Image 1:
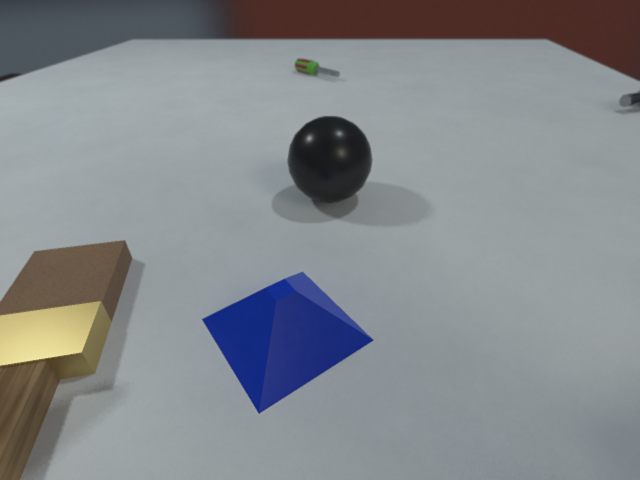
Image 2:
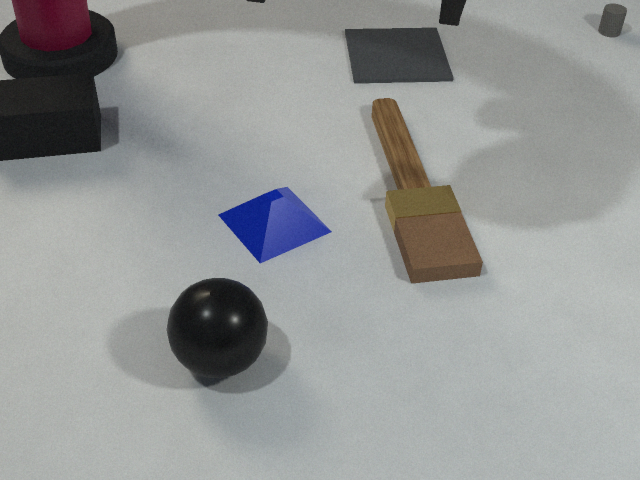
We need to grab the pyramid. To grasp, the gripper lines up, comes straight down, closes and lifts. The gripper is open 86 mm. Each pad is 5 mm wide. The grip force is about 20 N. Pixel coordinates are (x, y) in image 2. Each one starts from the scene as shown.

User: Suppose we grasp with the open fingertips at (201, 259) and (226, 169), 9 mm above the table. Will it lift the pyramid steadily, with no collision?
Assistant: No

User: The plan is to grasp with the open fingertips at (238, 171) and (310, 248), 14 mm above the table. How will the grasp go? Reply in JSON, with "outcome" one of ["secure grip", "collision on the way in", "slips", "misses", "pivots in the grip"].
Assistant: {"outcome": "slips"}
